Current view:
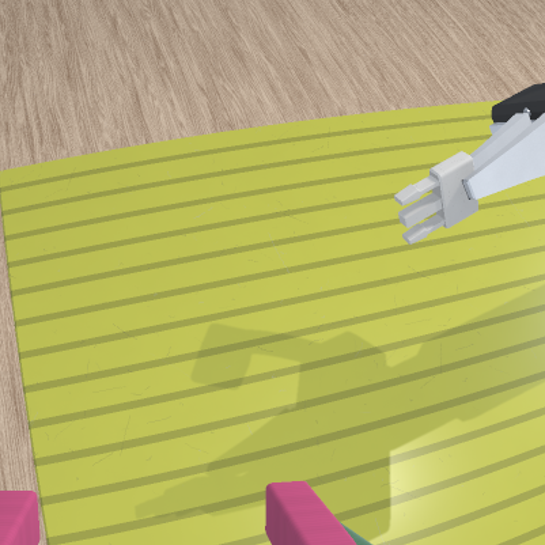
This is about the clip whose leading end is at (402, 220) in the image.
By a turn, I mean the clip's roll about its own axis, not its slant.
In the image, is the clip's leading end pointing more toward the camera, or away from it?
toward

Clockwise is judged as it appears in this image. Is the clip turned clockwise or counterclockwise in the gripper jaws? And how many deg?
clockwise, 26°

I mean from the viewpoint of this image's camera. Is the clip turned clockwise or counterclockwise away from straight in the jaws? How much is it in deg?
clockwise, 26°

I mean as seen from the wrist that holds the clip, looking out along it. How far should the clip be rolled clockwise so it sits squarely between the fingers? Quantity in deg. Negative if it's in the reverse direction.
+26

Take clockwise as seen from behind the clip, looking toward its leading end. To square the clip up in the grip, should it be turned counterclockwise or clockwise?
clockwise
